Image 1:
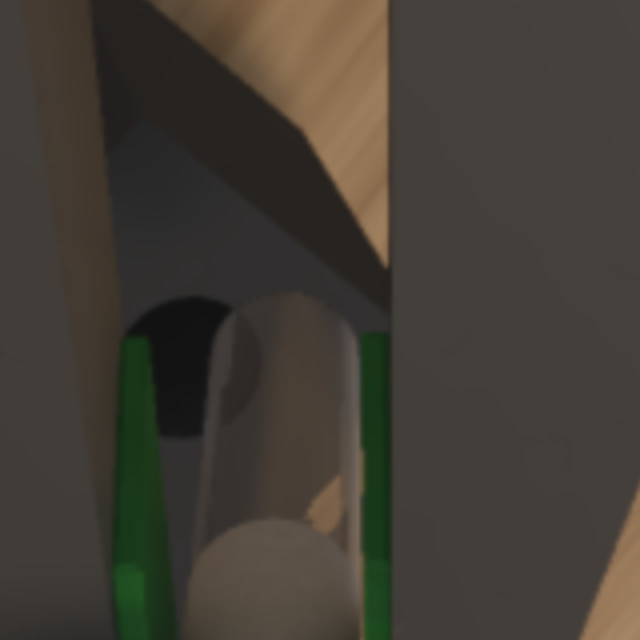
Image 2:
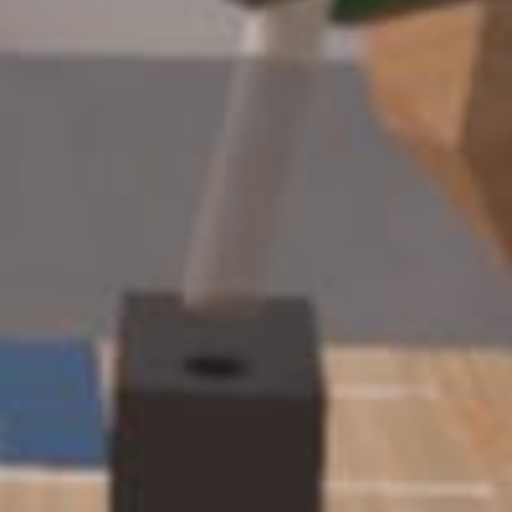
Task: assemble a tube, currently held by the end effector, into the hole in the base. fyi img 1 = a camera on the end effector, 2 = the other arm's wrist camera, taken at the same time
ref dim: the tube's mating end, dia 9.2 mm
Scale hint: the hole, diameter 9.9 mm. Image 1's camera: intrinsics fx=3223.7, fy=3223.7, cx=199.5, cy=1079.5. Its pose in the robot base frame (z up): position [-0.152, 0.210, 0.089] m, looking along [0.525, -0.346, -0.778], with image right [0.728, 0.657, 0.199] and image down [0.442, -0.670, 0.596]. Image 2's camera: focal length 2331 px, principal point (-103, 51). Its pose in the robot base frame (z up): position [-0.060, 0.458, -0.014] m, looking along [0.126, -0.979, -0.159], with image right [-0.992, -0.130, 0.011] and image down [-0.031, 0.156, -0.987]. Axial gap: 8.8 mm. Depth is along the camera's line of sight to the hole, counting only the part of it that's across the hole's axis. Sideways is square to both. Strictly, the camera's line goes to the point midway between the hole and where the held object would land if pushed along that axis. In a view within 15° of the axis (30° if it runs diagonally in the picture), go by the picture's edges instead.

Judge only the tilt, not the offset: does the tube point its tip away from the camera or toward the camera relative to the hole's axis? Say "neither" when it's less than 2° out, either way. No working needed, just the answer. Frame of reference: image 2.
toward
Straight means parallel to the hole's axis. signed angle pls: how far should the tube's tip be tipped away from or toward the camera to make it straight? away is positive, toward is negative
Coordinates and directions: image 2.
+8°
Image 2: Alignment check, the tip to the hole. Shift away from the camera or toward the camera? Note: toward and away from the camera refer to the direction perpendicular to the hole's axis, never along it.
away
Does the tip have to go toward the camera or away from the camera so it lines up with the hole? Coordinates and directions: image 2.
away
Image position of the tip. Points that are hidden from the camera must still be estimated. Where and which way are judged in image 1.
(285, 356)
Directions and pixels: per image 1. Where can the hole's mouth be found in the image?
(187, 368)
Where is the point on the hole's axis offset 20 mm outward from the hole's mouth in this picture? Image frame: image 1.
(253, 511)
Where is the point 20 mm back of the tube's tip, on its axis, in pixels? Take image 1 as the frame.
(278, 497)
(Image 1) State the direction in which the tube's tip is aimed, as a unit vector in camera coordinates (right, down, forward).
[0.04, -0.58, 0.81]
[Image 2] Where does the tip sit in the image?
(218, 312)
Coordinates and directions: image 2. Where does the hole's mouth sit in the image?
(218, 366)
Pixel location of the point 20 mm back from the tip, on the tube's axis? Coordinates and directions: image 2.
(256, 155)
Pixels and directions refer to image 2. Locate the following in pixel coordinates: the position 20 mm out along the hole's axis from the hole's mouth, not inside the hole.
(223, 213)
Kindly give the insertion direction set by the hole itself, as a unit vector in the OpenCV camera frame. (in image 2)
[-0.01, 0.99, 0.16]
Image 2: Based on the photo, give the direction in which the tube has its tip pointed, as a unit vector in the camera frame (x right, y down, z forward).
[-0.23, 0.97, 0.05]
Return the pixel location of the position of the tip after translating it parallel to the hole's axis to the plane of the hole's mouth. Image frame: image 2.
(216, 381)
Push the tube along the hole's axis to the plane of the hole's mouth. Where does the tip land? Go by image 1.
(254, 298)
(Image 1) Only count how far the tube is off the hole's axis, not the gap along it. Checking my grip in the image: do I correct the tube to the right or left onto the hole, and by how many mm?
Left, 6 mm
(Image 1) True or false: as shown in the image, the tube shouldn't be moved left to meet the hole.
False
